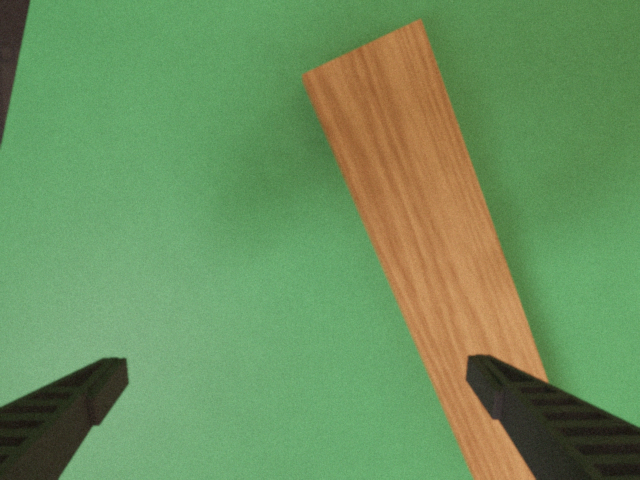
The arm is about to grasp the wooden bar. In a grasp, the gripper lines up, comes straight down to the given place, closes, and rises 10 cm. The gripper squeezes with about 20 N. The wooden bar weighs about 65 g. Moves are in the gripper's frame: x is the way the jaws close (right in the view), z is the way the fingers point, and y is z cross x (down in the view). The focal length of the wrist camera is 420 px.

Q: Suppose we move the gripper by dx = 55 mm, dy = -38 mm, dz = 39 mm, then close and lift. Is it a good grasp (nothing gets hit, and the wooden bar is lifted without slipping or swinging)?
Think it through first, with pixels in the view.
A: Open fingertips: (325, 211) and (585, 213)
Their height above the table: 7 mm
Way in: clear.
The fingers overlap it by 9 mm from their tips.
Width at the pads: 43 mm
Once gripped, the pads press on it about 20° from head-on.
Weight: about 65 g
Center of mass: (449, 287), 31 mm horizontally from the middle of where it's gripped
The pads can hold that.
Answer: Yes.

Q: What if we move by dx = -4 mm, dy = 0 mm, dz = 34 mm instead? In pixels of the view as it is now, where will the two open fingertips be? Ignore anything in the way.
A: (155, 318) and (418, 316)

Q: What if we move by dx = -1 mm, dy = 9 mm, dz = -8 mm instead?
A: (114, 416) and (468, 411)

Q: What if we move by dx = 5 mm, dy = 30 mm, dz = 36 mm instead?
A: (188, 391) and (435, 388)

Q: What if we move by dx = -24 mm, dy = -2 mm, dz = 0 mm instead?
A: (36, 362) and (381, 359)
